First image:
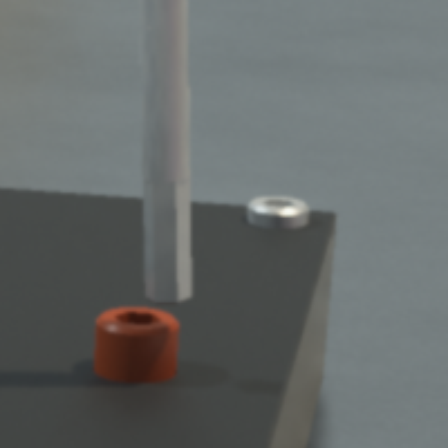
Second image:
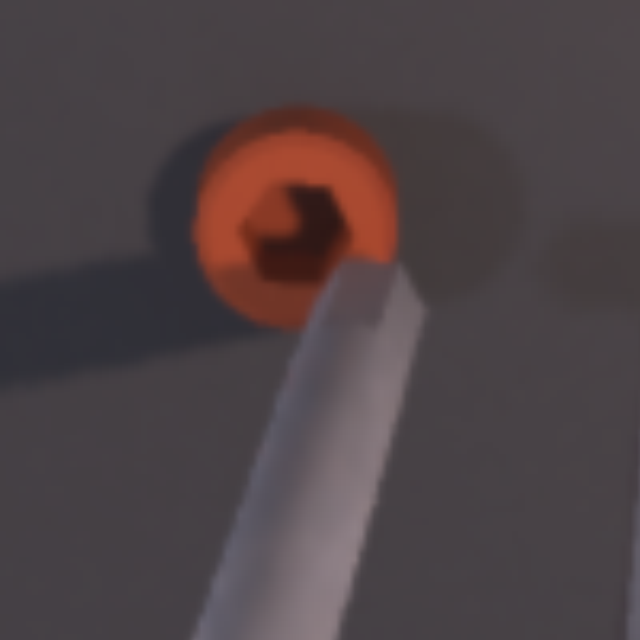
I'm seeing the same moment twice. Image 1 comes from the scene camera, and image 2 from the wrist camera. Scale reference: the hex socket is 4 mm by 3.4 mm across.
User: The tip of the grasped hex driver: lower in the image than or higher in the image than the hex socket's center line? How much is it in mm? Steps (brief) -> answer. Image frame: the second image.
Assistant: Leading end at (370, 306), hex socket at (296, 233)
Gap along the axis ≈ 2.3 mm
Pushed straight in, it lands at (370, 289)
Its miss has a component of 54.8 px toward the bottom of the picture
Scale that way ≈ 29.18 px/mm
Offset = 54.8 / 29.18 = 1.9 mm
Answer: 1.9 mm lower

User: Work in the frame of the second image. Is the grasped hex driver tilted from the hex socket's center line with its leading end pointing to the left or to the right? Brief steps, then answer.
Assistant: Leading end at (370, 306)
30 mm back along its center line: (294, 546)
If it were straight, that would be at (371, 554)
The difference has a component of 76.8 px to the left
At about 34.75 px/mm, that's 76.8 / 34.75 = 2.2 mm
Its tail end leans asin(2.2 / 30) = 4° that way, so its leading end points to the right
Answer: Right

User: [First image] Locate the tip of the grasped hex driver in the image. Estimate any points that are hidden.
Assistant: (168, 299)

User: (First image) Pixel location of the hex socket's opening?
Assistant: (137, 318)

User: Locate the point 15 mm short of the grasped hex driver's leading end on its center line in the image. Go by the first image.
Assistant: (165, 113)

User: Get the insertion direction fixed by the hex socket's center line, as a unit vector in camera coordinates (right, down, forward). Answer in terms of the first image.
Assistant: [-0.02, 0.93, 0.38]

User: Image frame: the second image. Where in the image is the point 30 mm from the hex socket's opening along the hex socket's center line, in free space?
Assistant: (286, 469)

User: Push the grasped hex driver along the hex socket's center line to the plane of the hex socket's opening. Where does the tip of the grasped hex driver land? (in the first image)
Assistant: (166, 327)

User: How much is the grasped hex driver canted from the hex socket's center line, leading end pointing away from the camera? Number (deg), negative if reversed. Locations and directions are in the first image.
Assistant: -1
